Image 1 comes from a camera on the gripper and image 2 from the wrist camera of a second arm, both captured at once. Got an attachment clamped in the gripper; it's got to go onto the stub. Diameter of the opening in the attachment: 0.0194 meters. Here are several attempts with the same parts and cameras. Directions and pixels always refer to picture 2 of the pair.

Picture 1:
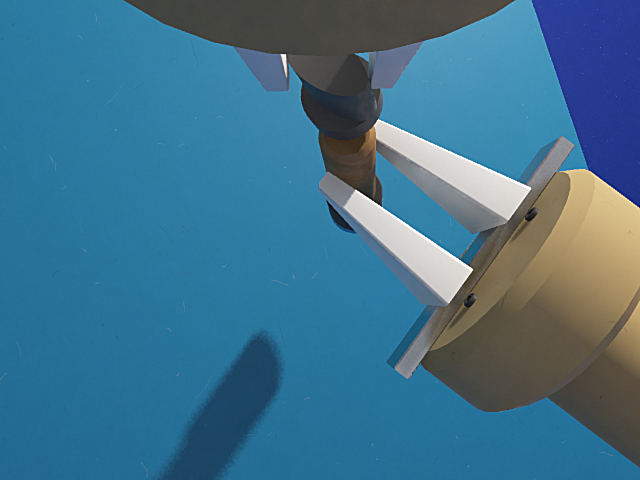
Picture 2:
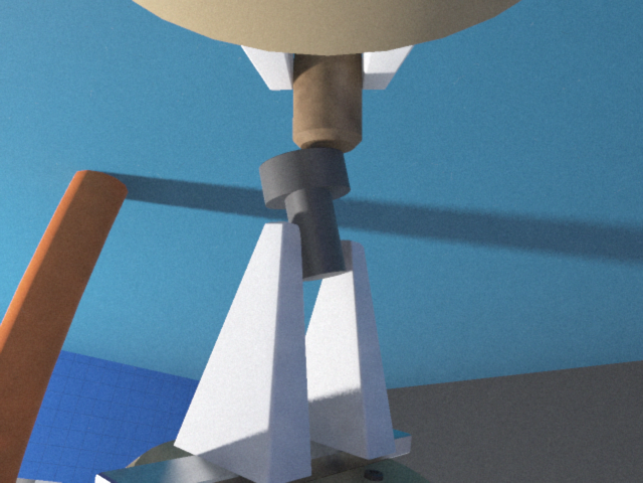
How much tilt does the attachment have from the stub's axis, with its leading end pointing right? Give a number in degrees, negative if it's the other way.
-11
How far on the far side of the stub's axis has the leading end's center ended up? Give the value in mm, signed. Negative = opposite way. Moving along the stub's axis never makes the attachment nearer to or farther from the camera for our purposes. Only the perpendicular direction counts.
5.8
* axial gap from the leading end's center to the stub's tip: 2.3 mm

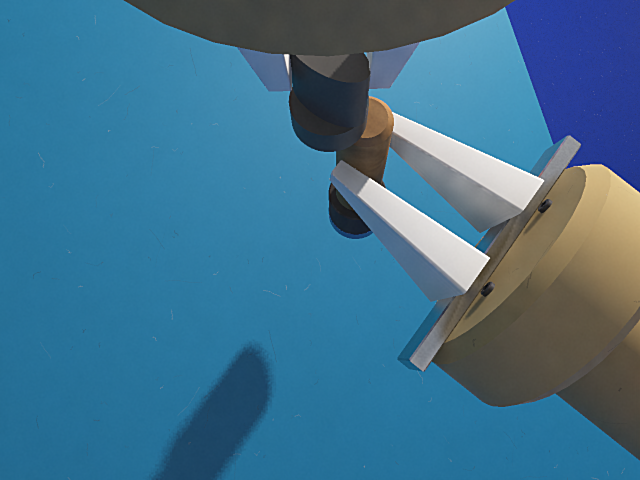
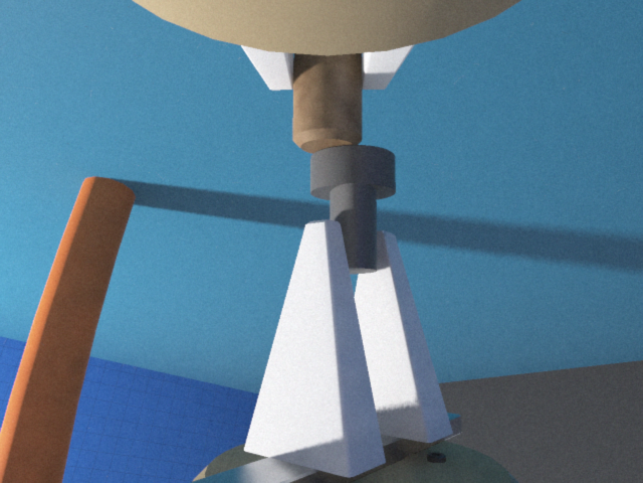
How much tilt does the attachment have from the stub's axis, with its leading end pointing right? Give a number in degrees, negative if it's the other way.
0
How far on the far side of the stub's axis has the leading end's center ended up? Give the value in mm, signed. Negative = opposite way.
8.8
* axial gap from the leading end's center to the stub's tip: 0.1 mm
